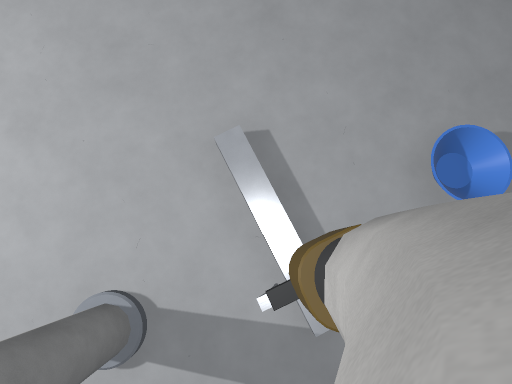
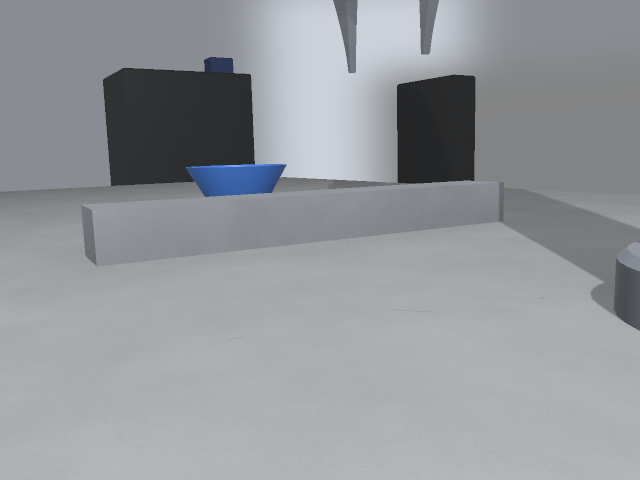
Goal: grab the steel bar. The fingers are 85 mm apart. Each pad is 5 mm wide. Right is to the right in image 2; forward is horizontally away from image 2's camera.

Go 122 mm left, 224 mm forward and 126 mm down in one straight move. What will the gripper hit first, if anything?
The bowl
